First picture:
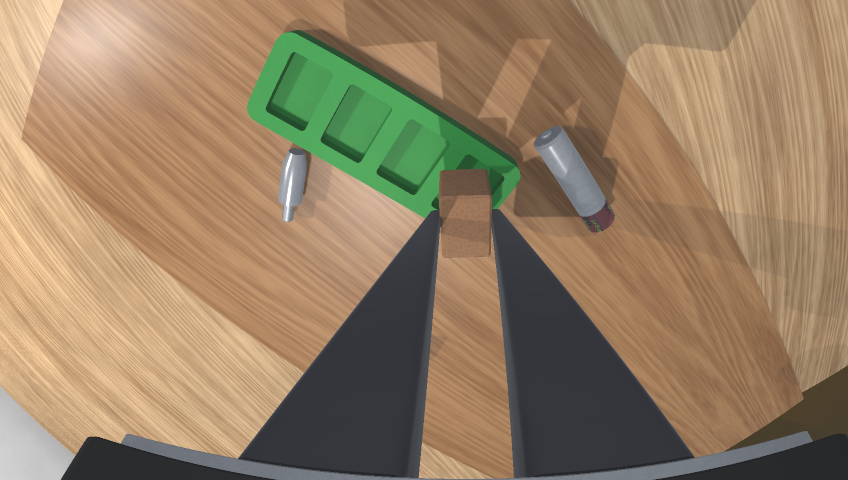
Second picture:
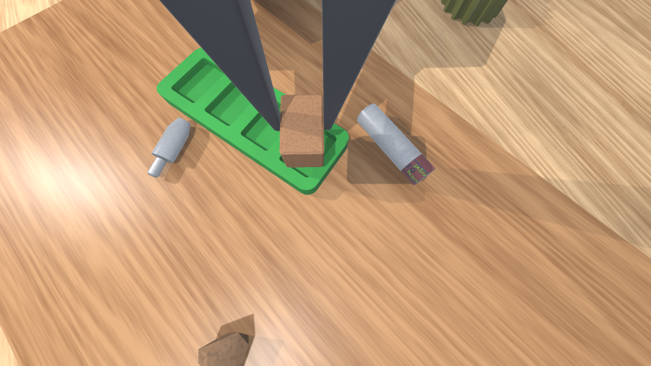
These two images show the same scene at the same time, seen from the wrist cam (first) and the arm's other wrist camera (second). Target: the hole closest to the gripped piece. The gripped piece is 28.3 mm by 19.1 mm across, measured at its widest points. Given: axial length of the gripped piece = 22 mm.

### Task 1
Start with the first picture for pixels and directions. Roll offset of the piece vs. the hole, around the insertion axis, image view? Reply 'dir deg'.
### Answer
ccw 35.6
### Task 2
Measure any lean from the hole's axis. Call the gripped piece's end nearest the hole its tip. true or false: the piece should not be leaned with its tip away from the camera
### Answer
false
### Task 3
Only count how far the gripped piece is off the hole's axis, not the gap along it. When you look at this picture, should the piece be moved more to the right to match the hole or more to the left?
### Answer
right
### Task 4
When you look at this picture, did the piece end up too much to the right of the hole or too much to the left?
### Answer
left
